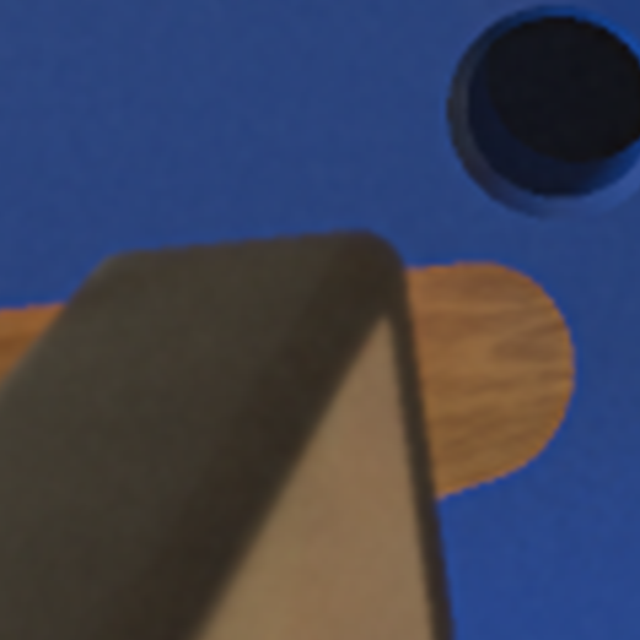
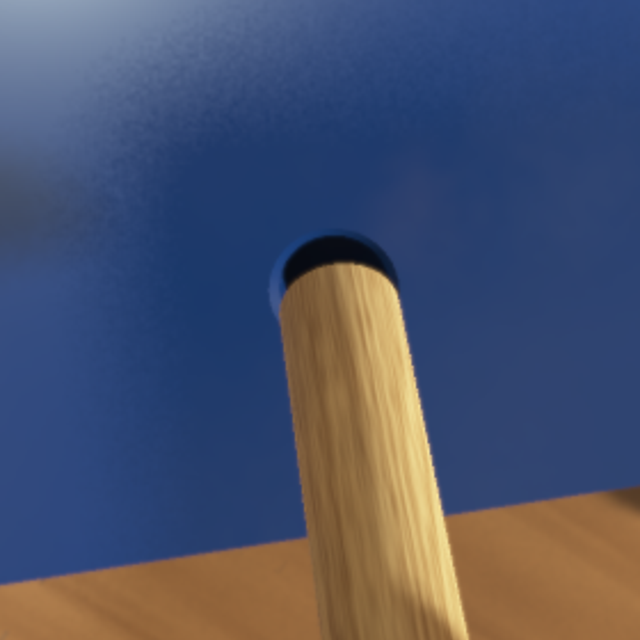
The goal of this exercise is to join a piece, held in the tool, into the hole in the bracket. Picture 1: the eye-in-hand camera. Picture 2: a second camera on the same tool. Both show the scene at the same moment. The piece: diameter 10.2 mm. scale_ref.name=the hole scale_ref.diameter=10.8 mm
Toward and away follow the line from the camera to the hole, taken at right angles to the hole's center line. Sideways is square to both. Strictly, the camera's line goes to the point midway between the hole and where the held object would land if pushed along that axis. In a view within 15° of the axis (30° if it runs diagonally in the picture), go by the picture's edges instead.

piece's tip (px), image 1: [473, 370]
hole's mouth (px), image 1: [557, 113]
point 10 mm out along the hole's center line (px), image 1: [526, 179]
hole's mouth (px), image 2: [334, 291]
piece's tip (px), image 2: [339, 311]
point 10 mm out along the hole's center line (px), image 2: [332, 325]
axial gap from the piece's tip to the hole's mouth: 21.3 mm
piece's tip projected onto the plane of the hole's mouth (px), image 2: [343, 238]
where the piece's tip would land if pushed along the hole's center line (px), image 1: [548, 203]
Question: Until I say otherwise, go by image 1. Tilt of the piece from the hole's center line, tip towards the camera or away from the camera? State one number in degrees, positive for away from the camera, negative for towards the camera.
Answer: +16
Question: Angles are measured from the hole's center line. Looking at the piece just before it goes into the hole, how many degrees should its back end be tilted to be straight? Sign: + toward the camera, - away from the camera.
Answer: -16°
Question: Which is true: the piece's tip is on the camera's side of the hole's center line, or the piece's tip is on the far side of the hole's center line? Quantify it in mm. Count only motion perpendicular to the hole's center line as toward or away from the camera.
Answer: far side, 5.1 mm
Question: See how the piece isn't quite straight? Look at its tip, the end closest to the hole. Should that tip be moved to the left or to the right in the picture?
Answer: Left
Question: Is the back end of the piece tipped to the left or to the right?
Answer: left
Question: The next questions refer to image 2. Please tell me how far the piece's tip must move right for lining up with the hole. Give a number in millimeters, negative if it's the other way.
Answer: -0.6
